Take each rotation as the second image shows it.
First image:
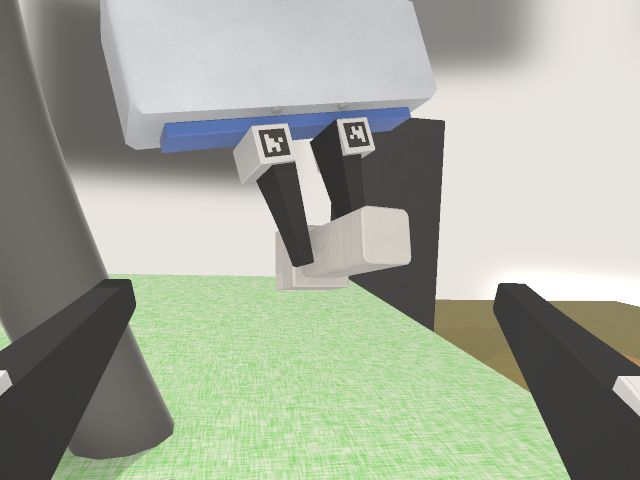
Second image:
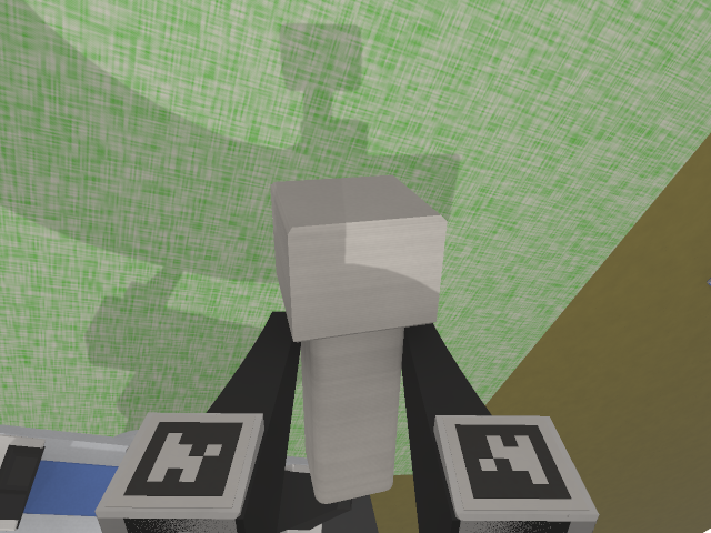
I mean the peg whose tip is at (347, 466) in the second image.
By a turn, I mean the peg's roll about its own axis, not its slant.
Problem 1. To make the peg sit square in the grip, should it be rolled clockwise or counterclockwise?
Clockwise
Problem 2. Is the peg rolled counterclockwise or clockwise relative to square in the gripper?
Counterclockwise
